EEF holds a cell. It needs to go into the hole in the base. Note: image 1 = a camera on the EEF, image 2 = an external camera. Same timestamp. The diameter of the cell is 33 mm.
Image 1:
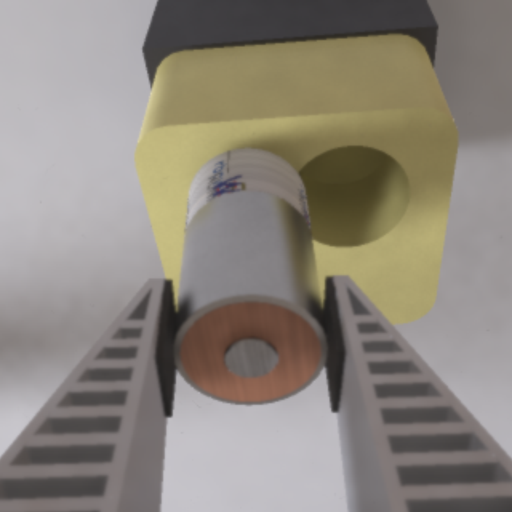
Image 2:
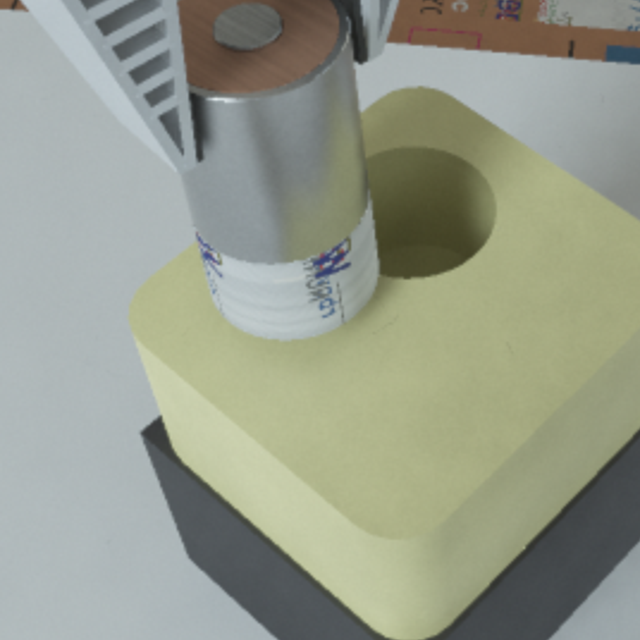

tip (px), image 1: [247, 201]
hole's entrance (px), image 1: [349, 199]
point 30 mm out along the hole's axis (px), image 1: [359, 269]
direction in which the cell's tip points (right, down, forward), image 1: [-0.05, -0.68, 0.73]
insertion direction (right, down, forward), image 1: [-0.01, -0.73, 0.68]
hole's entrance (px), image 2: [411, 210]
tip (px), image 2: [294, 275]
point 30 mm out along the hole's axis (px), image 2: [404, 109]
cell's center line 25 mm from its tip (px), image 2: [277, 185]
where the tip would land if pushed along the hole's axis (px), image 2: [296, 284]
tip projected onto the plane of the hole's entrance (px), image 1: [247, 195]

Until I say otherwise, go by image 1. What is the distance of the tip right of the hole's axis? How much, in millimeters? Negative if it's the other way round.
-29

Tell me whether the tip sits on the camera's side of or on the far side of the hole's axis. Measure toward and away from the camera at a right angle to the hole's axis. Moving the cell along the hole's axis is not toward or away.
camera's side

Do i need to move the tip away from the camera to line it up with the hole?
yes

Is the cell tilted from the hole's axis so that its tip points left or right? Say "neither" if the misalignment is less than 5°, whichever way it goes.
neither

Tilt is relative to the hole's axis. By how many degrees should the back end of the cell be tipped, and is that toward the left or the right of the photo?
2°, toward the left.

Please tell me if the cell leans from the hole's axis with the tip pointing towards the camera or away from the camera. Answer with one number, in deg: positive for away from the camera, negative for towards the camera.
4

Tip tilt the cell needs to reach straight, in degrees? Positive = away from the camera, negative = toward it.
-4°

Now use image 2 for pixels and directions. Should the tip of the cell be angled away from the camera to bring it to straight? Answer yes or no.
yes
